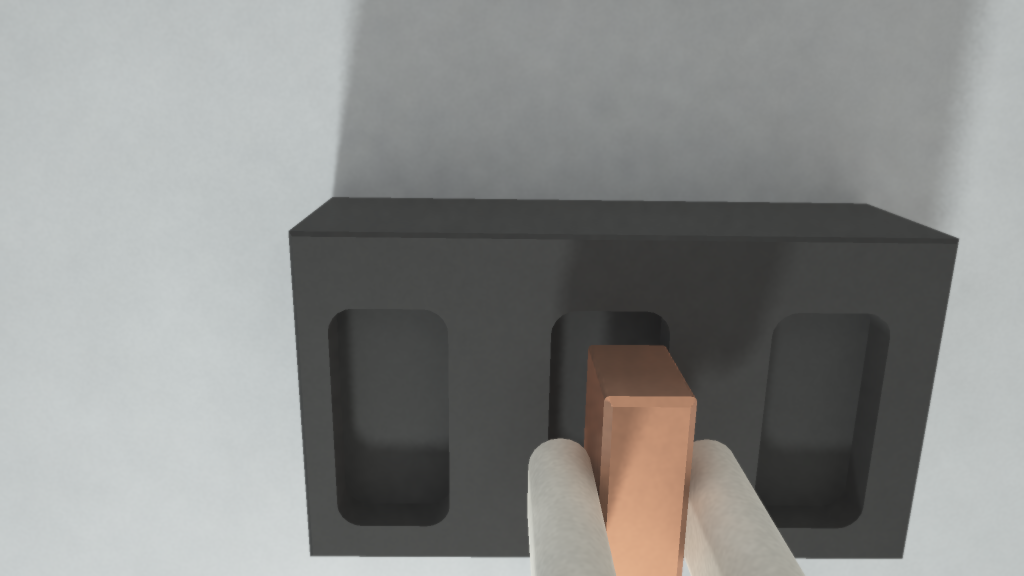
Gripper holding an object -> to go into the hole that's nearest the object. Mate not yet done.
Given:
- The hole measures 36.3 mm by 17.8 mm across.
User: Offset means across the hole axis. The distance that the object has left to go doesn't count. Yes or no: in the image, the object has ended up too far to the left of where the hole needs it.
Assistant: No

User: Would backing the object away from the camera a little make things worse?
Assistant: Yes

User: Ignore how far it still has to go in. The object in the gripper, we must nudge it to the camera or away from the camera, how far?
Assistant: To the camera, 1.4 mm.

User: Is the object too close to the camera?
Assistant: No.
